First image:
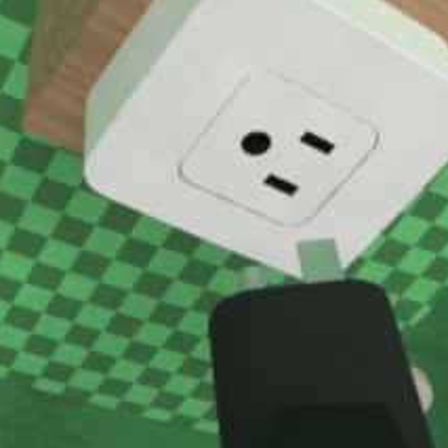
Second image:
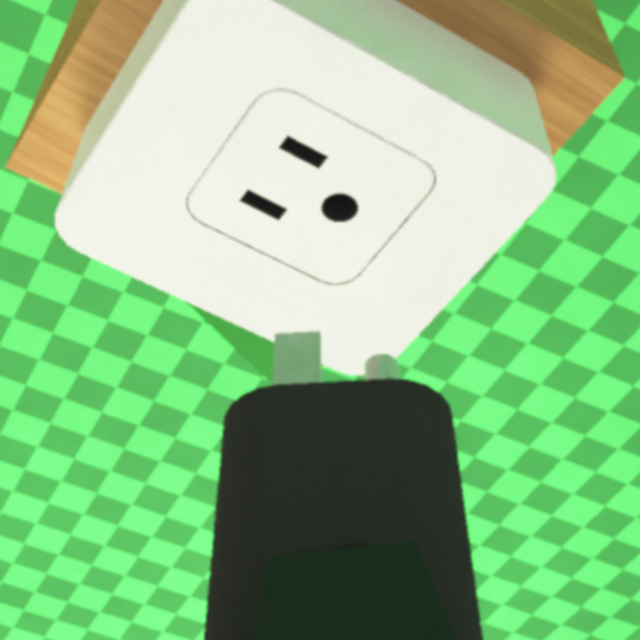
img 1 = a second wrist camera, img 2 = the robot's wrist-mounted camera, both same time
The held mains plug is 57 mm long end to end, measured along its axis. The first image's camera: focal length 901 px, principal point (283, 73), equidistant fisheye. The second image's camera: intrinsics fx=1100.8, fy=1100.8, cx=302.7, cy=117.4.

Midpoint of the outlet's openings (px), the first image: (279, 154)
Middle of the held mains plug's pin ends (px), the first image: (284, 270)
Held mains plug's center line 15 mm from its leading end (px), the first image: (298, 336)
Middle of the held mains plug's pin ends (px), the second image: (338, 365)
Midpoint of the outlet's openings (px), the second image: (309, 192)
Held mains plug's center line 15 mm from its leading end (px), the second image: (341, 451)
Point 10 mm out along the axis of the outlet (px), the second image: (308, 231)
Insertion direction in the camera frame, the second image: [0.03, -0.55, 0.84]
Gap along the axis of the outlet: 36.0 mm
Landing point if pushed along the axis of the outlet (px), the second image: (339, 206)
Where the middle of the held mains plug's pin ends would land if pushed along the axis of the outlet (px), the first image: (256, 144)

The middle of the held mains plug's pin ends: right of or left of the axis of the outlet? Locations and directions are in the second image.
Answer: Right

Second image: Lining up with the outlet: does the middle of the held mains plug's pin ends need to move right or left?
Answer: Left

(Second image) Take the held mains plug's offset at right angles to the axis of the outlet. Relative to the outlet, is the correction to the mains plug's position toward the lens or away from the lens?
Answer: Toward the lens

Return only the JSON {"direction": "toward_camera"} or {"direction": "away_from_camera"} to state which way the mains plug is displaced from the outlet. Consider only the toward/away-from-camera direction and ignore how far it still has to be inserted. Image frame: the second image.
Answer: {"direction": "away_from_camera"}

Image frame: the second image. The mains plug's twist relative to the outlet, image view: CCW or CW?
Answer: CCW

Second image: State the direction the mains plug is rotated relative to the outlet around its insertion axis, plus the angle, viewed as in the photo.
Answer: counterclockwise, 37°

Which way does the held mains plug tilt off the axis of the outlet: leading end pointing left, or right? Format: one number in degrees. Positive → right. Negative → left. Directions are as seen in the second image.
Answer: -1

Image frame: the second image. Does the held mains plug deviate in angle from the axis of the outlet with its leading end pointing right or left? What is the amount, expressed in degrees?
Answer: 1° left
